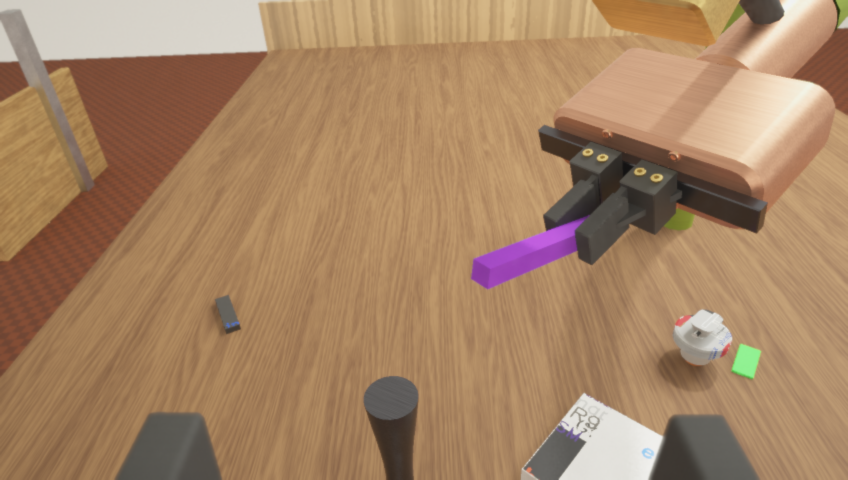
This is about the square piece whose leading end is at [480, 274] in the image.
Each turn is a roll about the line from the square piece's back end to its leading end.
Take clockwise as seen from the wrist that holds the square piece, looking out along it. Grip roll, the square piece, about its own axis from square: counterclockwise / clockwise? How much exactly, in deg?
clockwise, 1°
